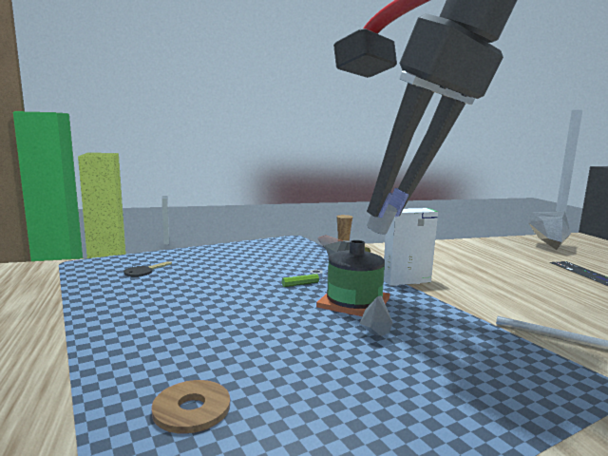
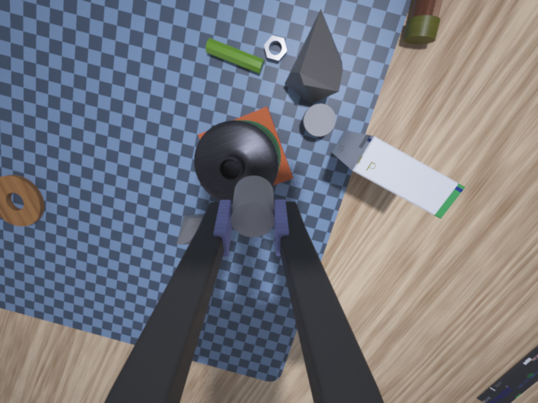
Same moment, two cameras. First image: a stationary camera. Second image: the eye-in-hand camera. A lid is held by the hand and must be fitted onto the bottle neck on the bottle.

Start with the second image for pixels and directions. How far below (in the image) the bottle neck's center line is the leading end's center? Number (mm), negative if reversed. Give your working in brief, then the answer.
Leading end at (253, 191), bottle neck at (229, 169)
Gap along the axis ≈ 11.1 mm
Pushed straight on, it lands at (256, 186)
Its miss has a component of 17.2 px toward the bottom of the picture
Scale that way ≈ 1.84 px/mm
Offset = 17.2 / 1.84 = 9.3 mm
Final answer: 9.3
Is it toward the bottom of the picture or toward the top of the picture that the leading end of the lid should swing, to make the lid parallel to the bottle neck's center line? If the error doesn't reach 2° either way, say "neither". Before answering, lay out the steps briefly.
Leading end at (253, 191)
20 mm back along its center line: (252, 217)
If it were straight, that would be at (247, 203)
The difference has a component of 14.7 px toward the bottom of the picture
At about 2.18 px/mm, that's 14.7 / 2.18 = 6.7 mm
Its rear end leans asin(6.7 / 20) = 20° that way, so its leading end points toward the top of the picture
Final answer: down
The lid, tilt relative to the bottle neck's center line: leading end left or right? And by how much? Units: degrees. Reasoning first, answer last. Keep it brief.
Leading end at (253, 191)
20 mm back along its center line: (252, 217)
If it were straight, that would be at (247, 203)
The difference has a component of 4.5 px right
At about 2.27 px/mm, that's 4.5 / 2.27 = 2.0 mm
Its rear end leans asin(2.0 / 20) = 6° that way, so its leading end points left
Final answer: 6° left
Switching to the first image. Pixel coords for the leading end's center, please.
(376, 229)
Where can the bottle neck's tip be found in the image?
(357, 241)
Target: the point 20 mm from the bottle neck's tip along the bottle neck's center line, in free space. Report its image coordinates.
(358, 219)
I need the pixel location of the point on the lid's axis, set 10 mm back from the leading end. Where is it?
(381, 219)
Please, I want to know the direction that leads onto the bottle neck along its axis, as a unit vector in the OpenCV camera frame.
[-0.03, 0.97, 0.23]
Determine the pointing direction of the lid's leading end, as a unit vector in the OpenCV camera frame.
[-0.33, 0.86, 0.38]
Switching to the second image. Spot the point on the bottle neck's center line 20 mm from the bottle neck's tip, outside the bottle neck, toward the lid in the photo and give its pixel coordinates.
(220, 176)
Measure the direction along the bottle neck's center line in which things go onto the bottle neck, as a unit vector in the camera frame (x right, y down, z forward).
[0.08, -0.28, 0.96]
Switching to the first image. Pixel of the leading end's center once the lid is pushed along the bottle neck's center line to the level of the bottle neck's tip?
(375, 241)
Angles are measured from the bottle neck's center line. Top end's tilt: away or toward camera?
toward
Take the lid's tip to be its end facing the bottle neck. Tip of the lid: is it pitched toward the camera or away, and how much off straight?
Away, 8°
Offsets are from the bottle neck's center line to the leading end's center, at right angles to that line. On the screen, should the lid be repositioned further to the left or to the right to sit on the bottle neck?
It should be repositioned further to the left.
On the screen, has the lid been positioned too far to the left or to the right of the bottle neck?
It has been positioned too far to the right.
